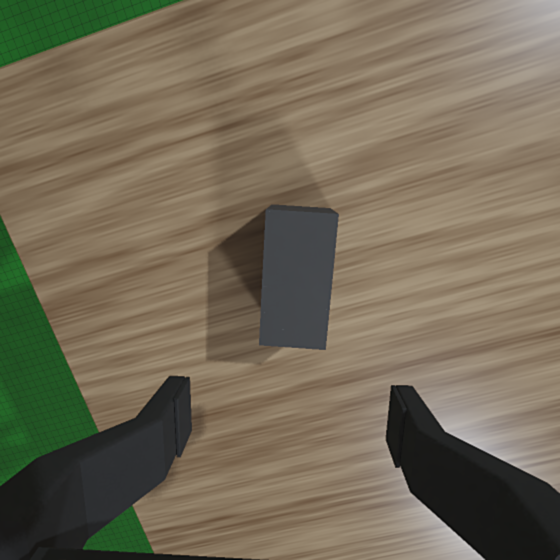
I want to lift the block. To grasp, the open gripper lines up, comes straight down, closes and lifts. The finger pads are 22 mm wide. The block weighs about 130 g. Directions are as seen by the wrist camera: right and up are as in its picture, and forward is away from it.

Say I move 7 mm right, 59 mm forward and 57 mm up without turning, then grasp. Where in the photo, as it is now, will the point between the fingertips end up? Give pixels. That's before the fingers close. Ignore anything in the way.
(300, 261)

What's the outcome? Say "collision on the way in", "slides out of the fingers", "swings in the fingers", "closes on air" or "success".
closes on air

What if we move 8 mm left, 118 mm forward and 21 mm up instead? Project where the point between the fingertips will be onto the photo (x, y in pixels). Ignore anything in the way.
(272, 318)
